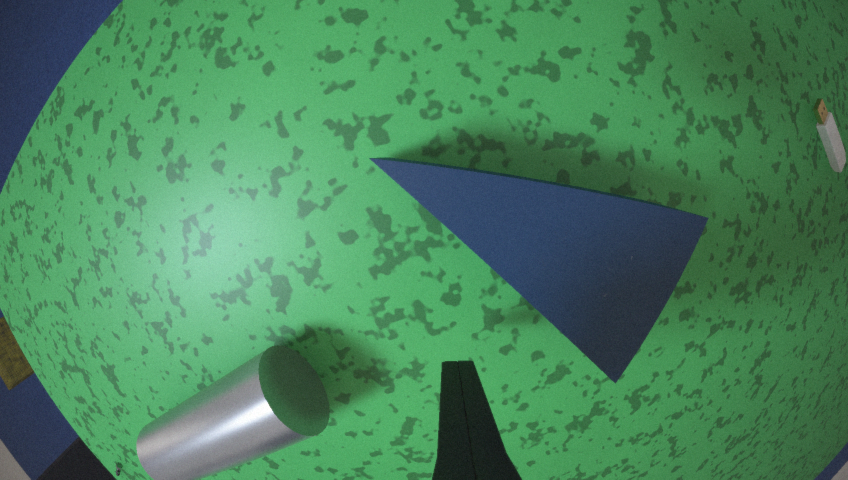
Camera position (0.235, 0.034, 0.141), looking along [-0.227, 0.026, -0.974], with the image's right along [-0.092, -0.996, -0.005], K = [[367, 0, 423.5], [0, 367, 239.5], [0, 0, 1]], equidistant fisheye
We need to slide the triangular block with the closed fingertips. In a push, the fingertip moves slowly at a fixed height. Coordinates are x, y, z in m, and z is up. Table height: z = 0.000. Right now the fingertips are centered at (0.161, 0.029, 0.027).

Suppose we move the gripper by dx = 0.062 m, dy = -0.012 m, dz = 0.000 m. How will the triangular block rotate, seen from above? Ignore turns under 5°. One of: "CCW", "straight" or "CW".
CW
